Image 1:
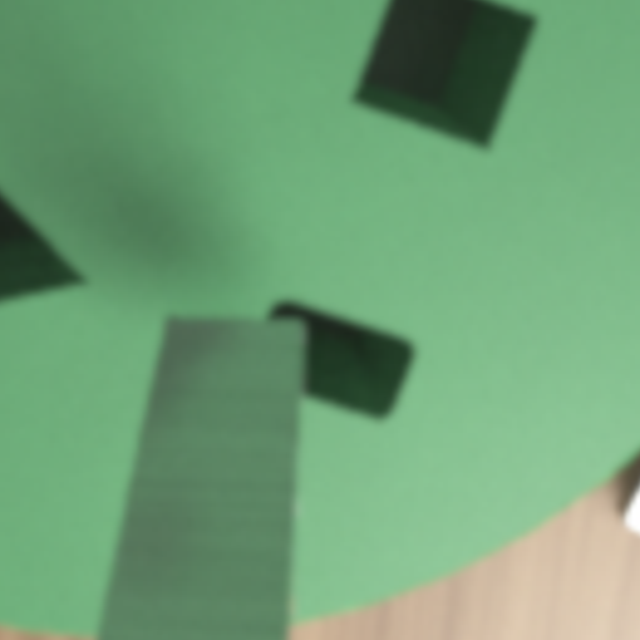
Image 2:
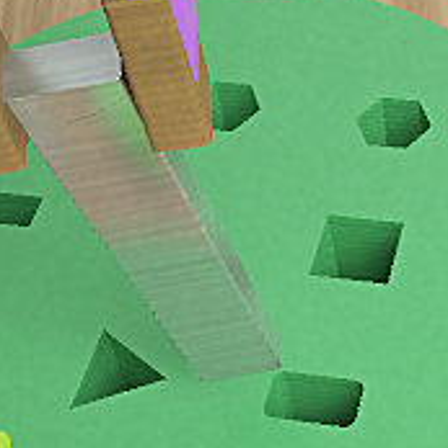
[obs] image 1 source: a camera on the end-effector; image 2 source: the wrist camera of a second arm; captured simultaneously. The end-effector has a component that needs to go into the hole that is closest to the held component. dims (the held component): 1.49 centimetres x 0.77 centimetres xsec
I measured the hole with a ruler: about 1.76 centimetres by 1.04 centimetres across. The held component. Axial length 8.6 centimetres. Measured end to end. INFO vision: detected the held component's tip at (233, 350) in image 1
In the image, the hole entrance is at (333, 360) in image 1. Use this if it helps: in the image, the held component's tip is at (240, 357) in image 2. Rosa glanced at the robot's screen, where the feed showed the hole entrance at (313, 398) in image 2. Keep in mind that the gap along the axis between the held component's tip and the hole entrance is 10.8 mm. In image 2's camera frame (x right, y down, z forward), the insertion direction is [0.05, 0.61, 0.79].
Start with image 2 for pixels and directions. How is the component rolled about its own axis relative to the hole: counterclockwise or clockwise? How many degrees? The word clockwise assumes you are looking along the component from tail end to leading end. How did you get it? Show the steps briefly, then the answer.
Across its leading end, its midline runs from (200, 364) to (280, 349)
Matched to the hole, that would run from (201, 352) to (279, 361)
So it's rolled about 18° counterclockwise
=> counterclockwise, 18 degrees

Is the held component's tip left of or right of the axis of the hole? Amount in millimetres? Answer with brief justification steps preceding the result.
Leading end at (240, 357), hole at (313, 398)
Gap along the axis ≈ 10.8 mm
Pushed straight in, it lands at (250, 389)
Its miss has a component of 59.0 px left
Scale that way ≈ 5.4 px/mm
Offset = 59.0 / 5.4 = 10.9 mm
=> left, 10.9 mm

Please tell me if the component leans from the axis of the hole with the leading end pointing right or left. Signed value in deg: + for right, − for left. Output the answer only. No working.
7

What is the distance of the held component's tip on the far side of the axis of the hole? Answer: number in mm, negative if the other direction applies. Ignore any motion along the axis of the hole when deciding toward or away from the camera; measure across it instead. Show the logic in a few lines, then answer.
Image 2: leading end at (240, 357), hole at (313, 398)
Image 1: leading end at (233, 350), hole at (333, 360)
Let g be the gap along the axis, d the offset away from image 2's camera, and s the offset to the right in image 2
s ≈ -10.9 mm
In image 2 it looks 10.4 mm out along the axis: 0.55 g + 0.83 d + 0.04 s = 10.4
In image 1 it looks -4.4 mm out along the axis: 0.28 g - 0.94 d + 0.18 s = -4.4
Solving: g = 10.9 mm, d = 5.8 mm
=> 5.8

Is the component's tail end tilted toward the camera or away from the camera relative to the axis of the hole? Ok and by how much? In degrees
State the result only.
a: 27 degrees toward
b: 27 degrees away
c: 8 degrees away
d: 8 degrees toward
d
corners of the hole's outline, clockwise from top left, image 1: (274, 294), (421, 343), (389, 424), (244, 378)
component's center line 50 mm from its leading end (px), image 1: (202, 597)
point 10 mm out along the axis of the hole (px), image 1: (341, 384)
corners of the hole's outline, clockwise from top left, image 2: (275, 369), (365, 381), (353, 428), (260, 415)
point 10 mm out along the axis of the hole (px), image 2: (306, 368)
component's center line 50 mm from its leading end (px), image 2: (153, 216)
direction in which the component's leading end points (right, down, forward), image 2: [0.12, 0.47, 0.88]
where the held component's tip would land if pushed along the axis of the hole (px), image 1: (230, 325)
